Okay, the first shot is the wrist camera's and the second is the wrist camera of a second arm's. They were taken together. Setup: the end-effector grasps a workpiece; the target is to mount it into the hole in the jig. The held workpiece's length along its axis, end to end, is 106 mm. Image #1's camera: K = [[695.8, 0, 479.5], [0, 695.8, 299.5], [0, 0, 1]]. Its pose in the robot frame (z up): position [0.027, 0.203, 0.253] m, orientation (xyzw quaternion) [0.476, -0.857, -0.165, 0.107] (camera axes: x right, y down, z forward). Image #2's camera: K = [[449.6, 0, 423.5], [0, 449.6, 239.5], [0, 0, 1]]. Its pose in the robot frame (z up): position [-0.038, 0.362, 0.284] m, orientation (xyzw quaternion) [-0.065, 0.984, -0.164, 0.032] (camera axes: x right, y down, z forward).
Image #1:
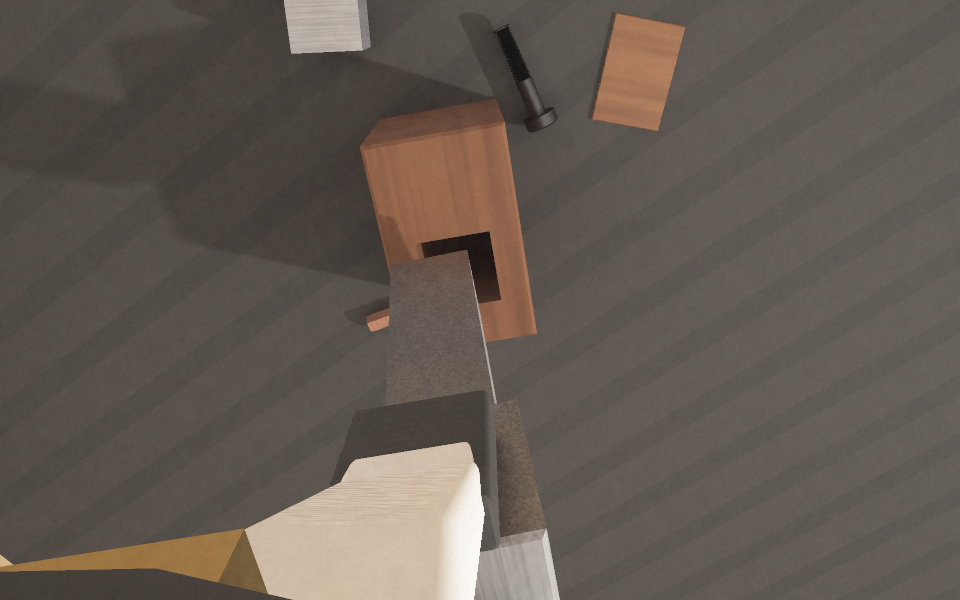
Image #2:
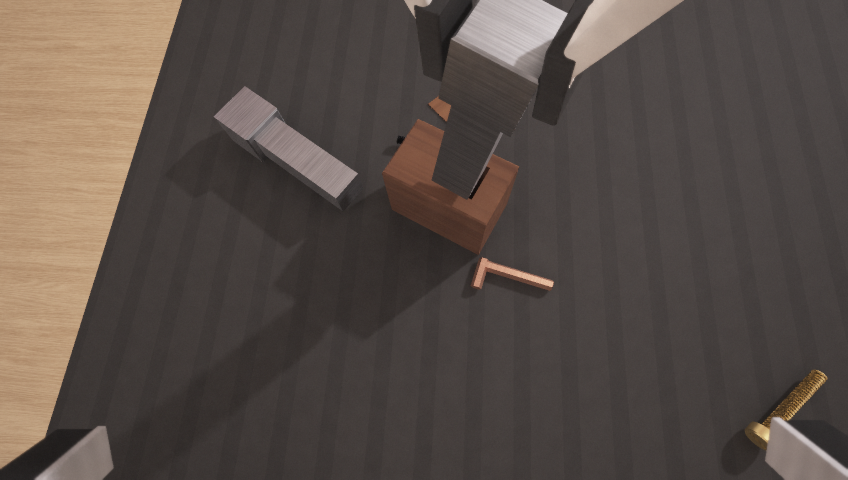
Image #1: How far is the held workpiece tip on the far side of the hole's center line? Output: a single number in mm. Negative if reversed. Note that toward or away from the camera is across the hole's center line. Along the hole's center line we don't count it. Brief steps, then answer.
Image #1: tip at (436, 290), hole at (459, 272)
Image #2: tip at (458, 174), hole at (463, 175)
Let g be the gap along the axis, d the offset away from image #1's camera, and s the offset to the right in image #1
s ≈ -6.3 mm
In image #1 it looks 5.2 mm out along the axis: 0.35 g + 0.94 d + 0.04 s = 5.2
In image #2 it looks 0.2 mm out along the axis: 0.46 g - 0.53 d + 0.71 s = 0.2
Solving: g = 11.8 mm, d = 1.4 mm
Final answer: 1.4

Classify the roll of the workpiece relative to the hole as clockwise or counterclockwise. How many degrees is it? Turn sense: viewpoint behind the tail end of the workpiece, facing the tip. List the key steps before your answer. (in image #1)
Across its tip, its midline runs from (399, 297) to (473, 283)
Matched to the hole, that would run from (399, 297) to (474, 283)
So it's rolled about 1° counterclockwise
Final answer: 1 degree counterclockwise

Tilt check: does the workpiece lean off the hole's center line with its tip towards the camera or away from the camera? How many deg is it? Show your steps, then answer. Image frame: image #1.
If it were straight, the workpiece would be seen about 22° from end-on
It's seen about 29° from end-on
Its tail end leans 29 - 22 = 7° away from the camera, so its tip points towards the camera
Final answer: 7 degrees towards
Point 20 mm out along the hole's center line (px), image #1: (458, 297)
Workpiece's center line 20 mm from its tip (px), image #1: (439, 327)
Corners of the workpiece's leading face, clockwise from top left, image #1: (390, 265), (467, 249), (480, 314), (408, 329)
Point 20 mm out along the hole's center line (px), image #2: (464, 157)
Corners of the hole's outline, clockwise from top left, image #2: (455, 151), (490, 168), (471, 199), (436, 182)
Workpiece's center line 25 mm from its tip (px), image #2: (467, 151)
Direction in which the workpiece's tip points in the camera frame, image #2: [-0.10, 0.30, 0.95]
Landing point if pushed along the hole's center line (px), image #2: (457, 184)
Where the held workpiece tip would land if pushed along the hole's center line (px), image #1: (438, 275)

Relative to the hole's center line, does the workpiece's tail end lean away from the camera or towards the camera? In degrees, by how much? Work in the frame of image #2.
1 degree towards
